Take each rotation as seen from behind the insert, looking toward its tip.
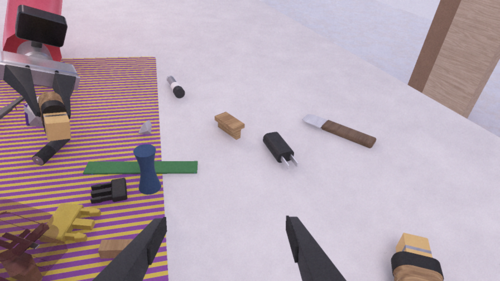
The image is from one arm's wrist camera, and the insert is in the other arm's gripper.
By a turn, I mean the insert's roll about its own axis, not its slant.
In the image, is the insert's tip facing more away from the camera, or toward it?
Toward
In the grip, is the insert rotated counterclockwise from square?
No
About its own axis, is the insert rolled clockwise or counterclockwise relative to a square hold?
Clockwise
